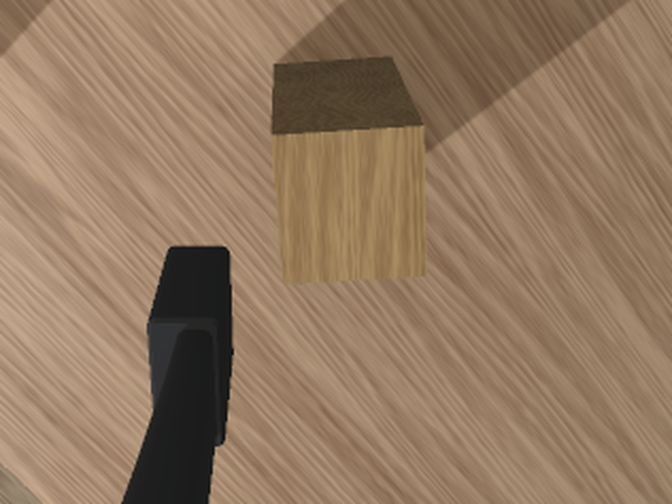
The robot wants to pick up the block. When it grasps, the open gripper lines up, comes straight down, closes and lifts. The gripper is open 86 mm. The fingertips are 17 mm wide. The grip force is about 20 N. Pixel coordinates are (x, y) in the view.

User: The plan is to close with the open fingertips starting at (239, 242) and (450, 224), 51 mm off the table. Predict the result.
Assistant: It's held firmly, and lifts cleanly.
